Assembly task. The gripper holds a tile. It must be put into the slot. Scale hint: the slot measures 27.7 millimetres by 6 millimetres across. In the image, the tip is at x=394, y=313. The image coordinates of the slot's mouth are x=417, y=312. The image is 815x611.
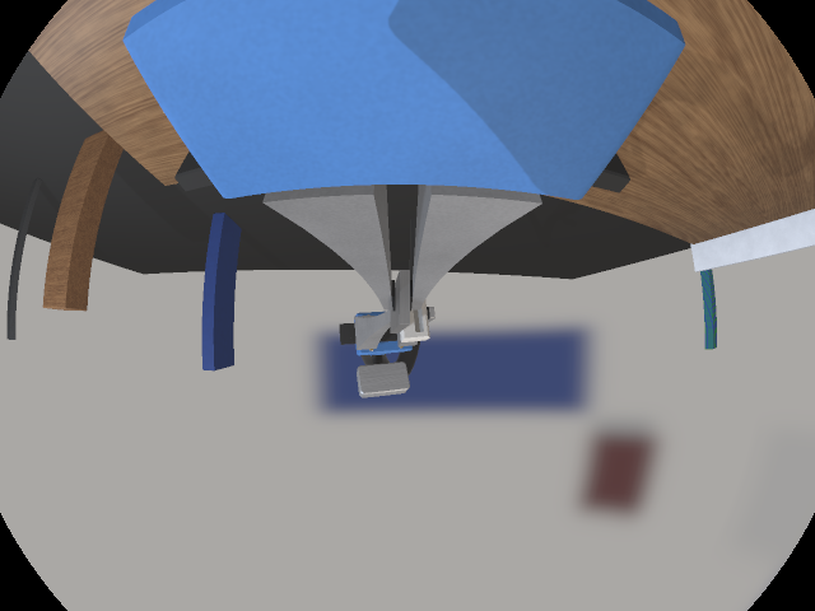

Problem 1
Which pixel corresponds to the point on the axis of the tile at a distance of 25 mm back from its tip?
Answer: x=398, y=307
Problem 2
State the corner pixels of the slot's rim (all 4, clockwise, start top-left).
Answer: x=411, y=293, x=419, y=292, x=424, y=331, x=415, y=332
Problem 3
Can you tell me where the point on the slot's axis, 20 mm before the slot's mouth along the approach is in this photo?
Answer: x=421, y=306
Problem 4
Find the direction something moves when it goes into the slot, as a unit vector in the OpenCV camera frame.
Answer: [-0.07, 0.19, 0.98]
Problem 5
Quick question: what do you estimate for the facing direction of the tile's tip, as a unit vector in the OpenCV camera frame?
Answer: [-0.14, 0.17, 0.98]
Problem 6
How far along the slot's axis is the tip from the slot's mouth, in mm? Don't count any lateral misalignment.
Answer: Can't tell exactly when looking along the axis: probably 0 to 19 mm. A side view would help.
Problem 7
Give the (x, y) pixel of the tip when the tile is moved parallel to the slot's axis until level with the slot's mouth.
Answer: x=394, y=314
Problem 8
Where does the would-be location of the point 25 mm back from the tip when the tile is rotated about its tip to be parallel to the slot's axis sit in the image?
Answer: x=395, y=306
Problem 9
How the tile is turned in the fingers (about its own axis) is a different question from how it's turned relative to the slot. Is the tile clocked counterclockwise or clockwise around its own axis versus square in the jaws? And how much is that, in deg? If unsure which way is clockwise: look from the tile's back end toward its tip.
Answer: 0 degrees
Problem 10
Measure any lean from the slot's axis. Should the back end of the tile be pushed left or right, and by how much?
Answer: Left, 4°
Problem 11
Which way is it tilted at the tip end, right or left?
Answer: left
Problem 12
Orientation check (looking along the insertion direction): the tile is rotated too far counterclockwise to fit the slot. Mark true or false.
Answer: False
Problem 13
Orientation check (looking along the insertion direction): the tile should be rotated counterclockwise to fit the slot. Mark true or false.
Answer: True
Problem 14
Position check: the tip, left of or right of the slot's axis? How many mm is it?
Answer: 16 mm left
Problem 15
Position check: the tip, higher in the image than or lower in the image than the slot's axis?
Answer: Lower
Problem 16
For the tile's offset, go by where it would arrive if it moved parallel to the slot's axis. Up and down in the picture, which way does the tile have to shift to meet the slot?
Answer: Up
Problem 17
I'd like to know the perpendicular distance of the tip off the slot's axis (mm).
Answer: 16
